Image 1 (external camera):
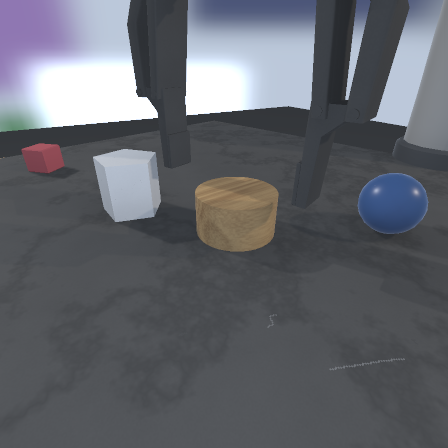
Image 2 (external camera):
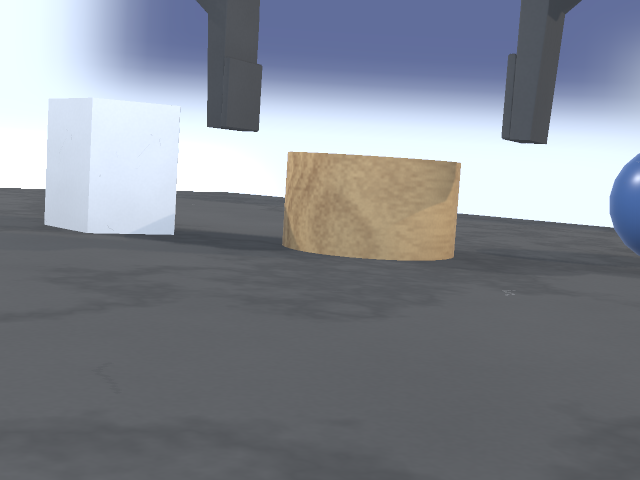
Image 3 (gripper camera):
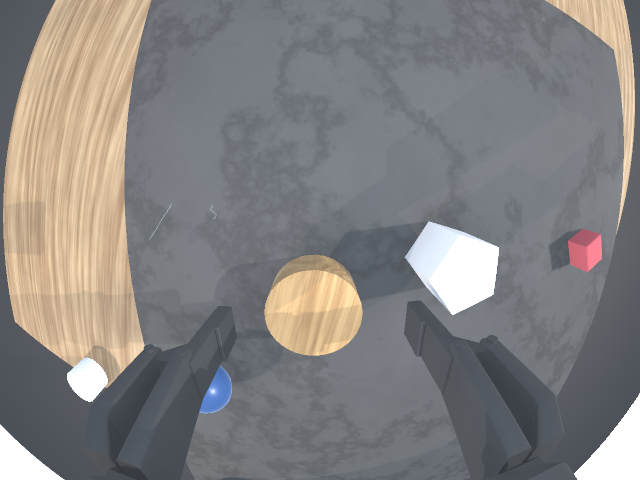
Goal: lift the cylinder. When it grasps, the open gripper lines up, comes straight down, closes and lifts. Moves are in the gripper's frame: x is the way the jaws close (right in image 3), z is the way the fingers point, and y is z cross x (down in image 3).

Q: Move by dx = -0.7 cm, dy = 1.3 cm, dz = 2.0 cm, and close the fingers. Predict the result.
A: It's held firmly, and lifts cleanly.

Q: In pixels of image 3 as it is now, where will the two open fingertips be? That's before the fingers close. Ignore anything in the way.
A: (234, 324) and (382, 321)

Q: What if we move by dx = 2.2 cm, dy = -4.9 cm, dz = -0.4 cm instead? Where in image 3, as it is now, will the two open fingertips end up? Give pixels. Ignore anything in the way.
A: (266, 231) and (456, 226)
